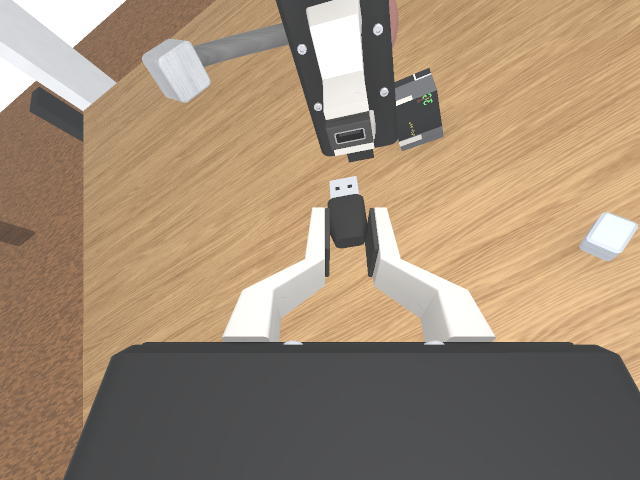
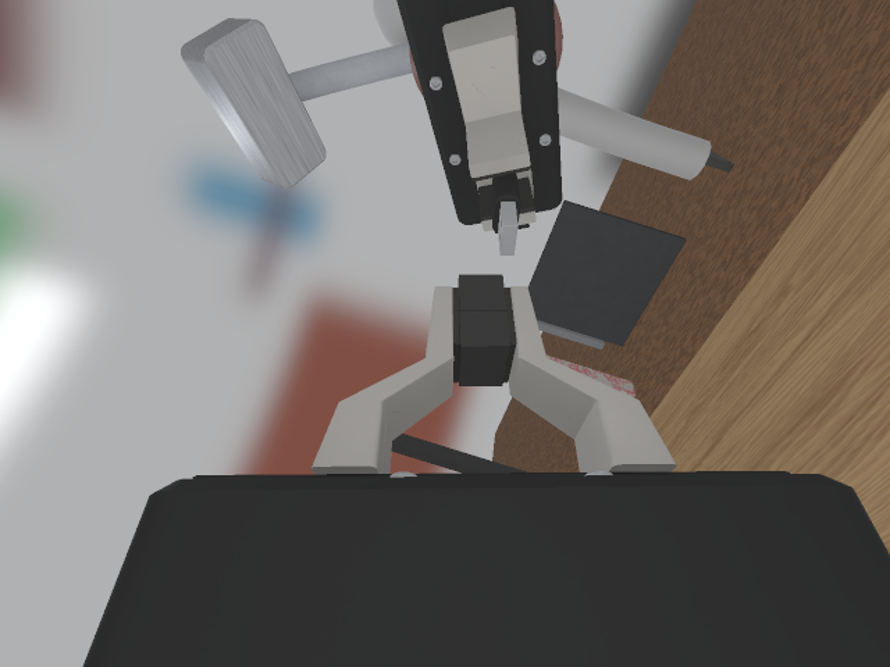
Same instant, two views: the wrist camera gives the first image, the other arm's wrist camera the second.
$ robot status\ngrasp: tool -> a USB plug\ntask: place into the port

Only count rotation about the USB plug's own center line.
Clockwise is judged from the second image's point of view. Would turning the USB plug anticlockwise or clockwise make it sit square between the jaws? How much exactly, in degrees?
13° anticlockwise

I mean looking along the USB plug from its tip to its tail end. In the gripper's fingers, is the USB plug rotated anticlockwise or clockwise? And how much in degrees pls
13° clockwise

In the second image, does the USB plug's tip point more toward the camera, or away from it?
toward

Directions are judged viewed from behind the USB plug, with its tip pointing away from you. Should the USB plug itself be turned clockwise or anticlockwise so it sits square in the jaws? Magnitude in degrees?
13° clockwise
